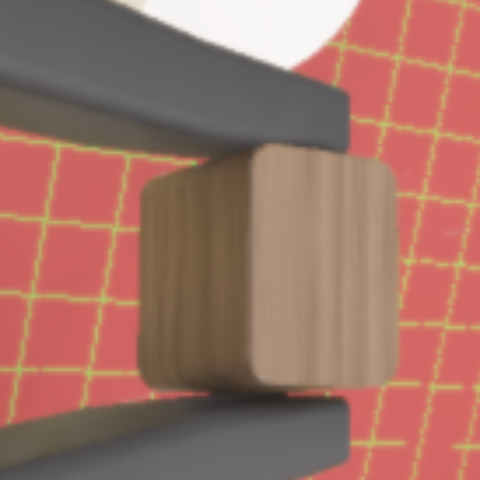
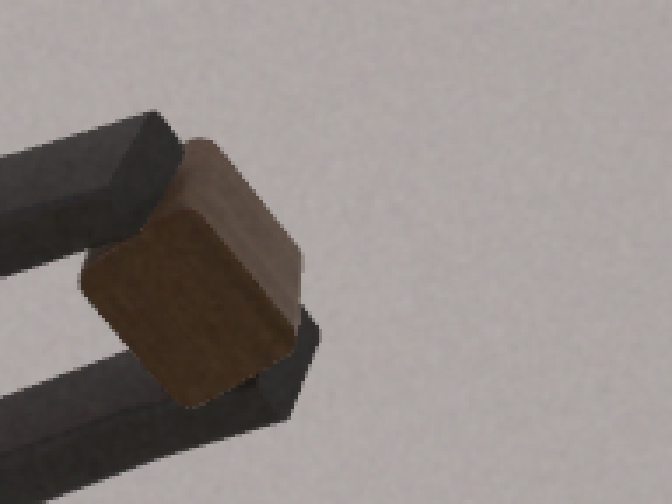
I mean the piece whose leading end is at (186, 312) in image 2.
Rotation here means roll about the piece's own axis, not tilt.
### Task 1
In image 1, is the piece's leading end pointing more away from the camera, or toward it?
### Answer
Away

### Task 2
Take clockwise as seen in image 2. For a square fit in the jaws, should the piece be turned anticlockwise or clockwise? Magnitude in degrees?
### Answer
Clockwise, 4 degrees

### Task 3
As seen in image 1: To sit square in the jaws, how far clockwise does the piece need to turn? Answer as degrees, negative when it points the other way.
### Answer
-4

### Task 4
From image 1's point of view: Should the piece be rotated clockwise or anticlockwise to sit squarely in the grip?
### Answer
Anticlockwise
